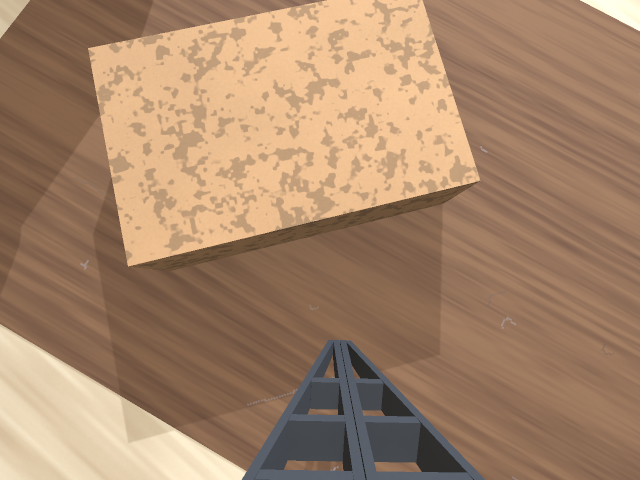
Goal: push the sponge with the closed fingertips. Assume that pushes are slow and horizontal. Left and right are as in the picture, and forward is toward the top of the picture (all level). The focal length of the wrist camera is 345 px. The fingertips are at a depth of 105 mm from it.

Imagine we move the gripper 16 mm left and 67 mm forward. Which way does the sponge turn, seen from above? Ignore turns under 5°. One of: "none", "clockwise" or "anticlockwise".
none
